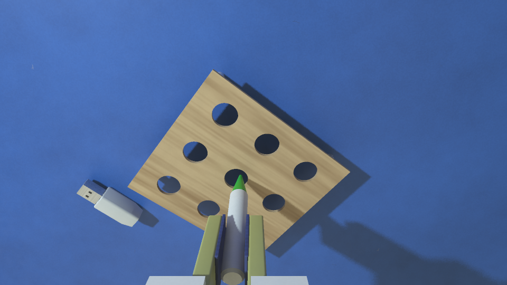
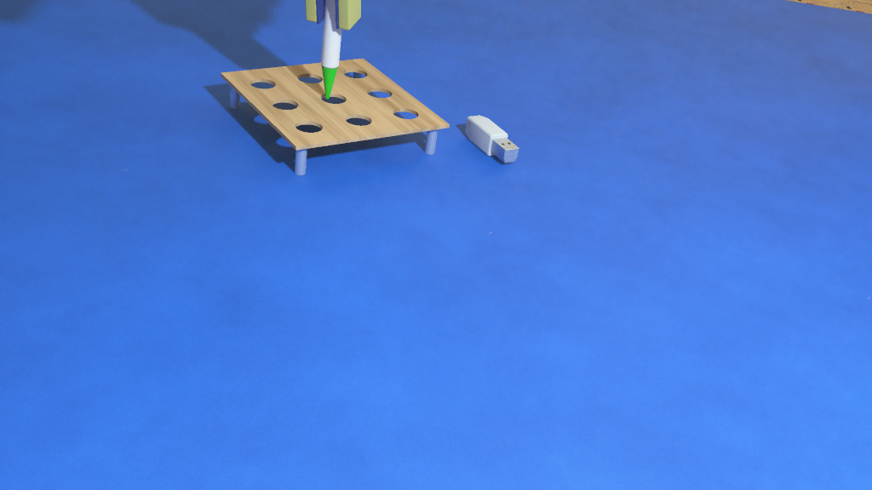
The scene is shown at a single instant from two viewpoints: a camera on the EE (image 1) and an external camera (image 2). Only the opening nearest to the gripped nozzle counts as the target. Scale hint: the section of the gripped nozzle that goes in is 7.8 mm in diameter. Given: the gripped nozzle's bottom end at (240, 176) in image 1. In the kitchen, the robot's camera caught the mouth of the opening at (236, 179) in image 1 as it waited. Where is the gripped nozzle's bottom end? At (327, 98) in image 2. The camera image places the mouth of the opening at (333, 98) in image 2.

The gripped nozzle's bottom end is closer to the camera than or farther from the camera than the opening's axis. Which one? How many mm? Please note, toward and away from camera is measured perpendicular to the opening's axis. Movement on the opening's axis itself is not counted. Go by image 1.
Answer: Closer, 2.2 mm
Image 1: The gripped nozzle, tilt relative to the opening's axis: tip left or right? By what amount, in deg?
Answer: 0 degrees
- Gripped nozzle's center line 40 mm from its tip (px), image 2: (333, 18)
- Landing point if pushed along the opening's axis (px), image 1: (240, 175)
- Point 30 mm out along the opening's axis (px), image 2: (338, 39)
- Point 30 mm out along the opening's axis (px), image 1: (232, 216)
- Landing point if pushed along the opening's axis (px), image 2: (327, 98)
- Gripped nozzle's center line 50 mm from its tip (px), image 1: (234, 247)
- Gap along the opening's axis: 0.2 mm
